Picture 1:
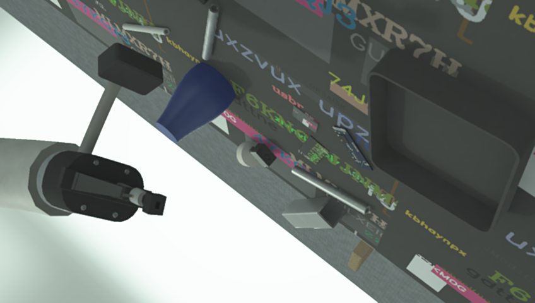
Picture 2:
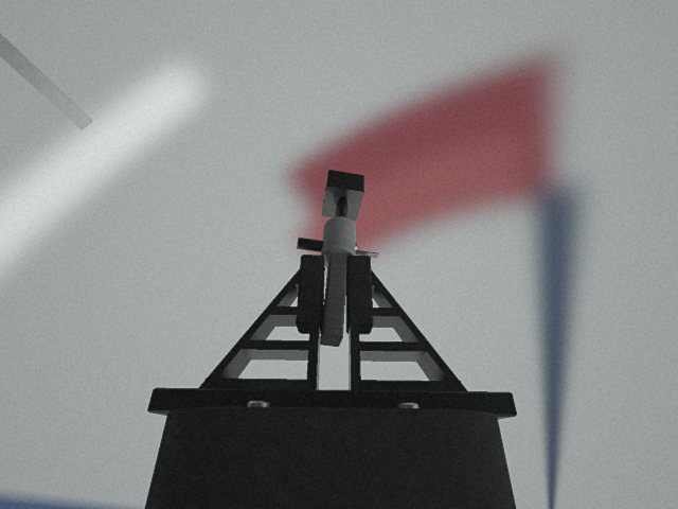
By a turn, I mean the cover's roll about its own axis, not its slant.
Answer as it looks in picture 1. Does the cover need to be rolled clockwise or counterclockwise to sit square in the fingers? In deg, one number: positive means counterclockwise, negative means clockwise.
-8
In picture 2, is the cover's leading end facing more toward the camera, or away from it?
away
